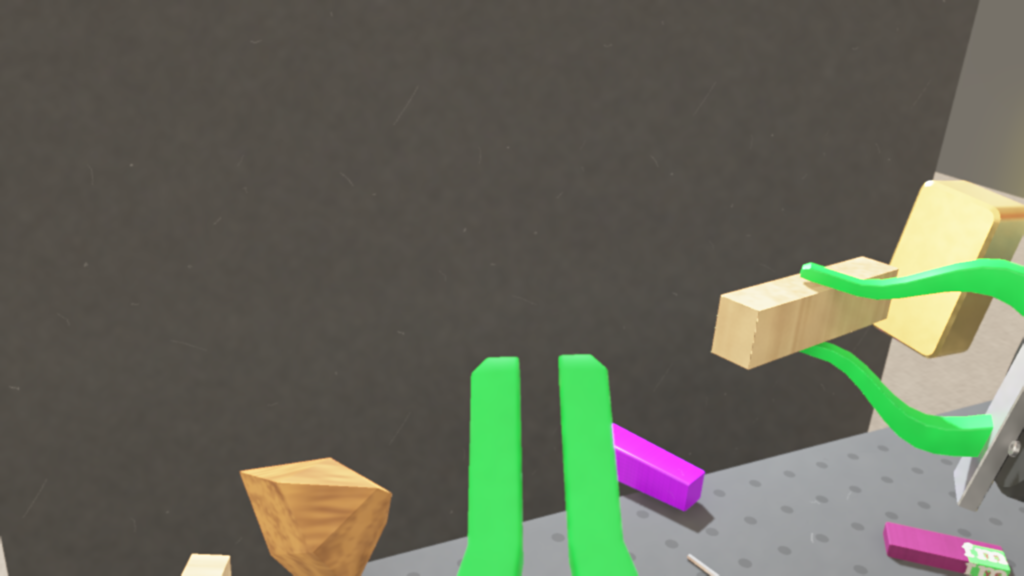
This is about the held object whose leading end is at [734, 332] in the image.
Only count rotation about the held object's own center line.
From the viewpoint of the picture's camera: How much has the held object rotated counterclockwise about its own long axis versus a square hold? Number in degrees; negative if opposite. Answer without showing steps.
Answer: 10
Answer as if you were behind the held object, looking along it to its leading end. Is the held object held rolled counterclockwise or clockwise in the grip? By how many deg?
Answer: Clockwise, 10°
